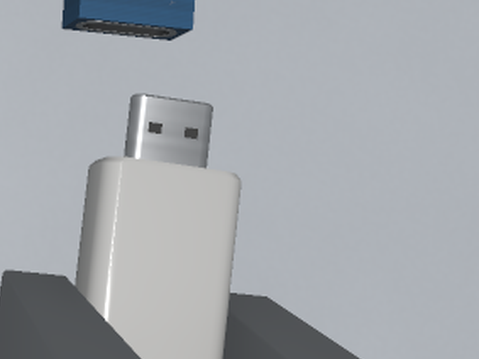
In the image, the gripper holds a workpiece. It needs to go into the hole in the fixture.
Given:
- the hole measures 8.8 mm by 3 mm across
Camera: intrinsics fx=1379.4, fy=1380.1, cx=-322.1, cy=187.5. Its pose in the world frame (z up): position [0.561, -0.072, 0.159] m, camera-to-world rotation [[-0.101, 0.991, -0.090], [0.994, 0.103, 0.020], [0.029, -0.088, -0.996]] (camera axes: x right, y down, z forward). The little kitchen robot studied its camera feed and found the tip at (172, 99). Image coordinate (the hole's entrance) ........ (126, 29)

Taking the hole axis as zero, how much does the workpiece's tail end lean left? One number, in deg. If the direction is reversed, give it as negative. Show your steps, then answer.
Tip at (172, 99)
20 mm back along its center line: (150, 296)
If it were straight, that would be at (158, 297)
The difference has a component of 8.3 px left
At about 10.59 px/mm, that's 8.3 / 10.59 = 0.8 mm
Its tail end leans asin(0.8 / 20) = 2° that way, so its tip points right
Final answer: +2

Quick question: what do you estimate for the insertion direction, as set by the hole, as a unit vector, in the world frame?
[-1.00, 0.00, 0.00]

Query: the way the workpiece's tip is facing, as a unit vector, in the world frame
[-1.00, 0.04, 0.00]

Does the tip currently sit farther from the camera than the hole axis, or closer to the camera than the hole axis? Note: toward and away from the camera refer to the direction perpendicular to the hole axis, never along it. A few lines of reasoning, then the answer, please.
Tip at (172, 99), hole at (126, 29)
Gap along the axis ≈ 6.7 mm
Pushed straight in, it lands at (176, 34)
Its miss has a component of 4.0 px farther from the camera
Scale that way ≈ 2.21 px/mm
Offset = 4.0 / 2.21 = 1.8 mm
Final answer: farther

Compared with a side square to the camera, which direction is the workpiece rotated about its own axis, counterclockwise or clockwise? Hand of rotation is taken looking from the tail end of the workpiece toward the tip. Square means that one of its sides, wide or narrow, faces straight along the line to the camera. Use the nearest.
clockwise

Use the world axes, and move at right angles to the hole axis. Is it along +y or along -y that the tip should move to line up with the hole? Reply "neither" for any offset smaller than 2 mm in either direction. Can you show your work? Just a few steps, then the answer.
Move right ≈ -4.9 mm, along [0.00, 0.94, 0.34]
Move farther from the camera ≈ -1.8 mm, along [0.00, 0.34, -0.94]
y: -4.9 × 0.94 + -1.8 × 0.34 = -5.2 mm
Final answer: -y
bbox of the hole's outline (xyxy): [82, 22, 169, 35]
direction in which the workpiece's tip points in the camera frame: [0.14, -0.99, 0.09]
